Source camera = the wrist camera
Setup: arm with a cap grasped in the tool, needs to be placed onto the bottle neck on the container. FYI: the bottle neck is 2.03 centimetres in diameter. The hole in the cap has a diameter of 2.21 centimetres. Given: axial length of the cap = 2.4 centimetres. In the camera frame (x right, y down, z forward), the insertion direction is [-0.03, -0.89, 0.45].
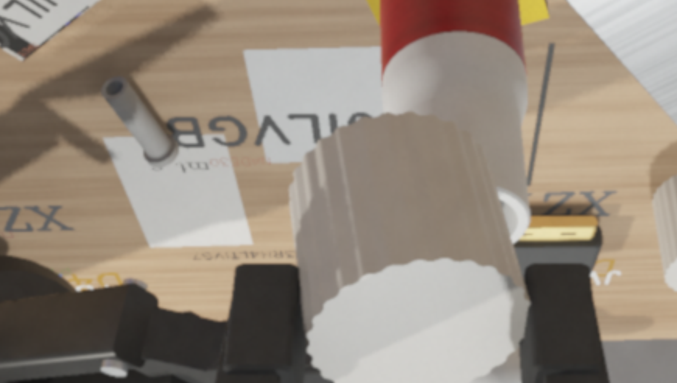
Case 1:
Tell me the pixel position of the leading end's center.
(390, 190)
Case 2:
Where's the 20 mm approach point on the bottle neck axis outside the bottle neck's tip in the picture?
(470, 343)
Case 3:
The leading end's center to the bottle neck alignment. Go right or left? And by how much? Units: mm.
right, 10.1 mm
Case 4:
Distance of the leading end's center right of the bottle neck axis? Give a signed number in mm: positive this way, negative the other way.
-10.1
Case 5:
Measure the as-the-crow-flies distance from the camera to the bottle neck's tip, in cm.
15.4 cm
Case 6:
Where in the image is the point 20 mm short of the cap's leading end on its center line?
(414, 305)
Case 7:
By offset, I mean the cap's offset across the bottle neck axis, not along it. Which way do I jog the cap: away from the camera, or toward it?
away
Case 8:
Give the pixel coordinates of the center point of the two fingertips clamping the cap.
(412, 293)
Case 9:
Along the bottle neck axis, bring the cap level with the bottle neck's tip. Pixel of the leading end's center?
(390, 164)
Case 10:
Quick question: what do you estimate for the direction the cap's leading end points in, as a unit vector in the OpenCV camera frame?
[-0.16, -0.80, 0.58]
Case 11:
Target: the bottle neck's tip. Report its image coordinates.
(463, 225)
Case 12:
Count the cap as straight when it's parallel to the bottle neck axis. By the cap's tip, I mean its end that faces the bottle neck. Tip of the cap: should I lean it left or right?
Right.
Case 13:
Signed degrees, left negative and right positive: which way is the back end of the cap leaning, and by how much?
+8°
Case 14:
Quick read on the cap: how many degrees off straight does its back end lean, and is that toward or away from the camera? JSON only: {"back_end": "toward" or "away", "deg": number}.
{"back_end": "toward", "deg": 9}
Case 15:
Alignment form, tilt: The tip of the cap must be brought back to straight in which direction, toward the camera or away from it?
The tip must be brought back 9° toward the camera.
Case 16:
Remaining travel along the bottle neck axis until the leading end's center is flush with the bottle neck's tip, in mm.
4.4 mm
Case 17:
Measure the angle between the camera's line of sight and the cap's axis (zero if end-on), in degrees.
46°
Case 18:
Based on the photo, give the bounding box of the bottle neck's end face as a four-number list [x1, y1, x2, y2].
[398, 187, 527, 259]
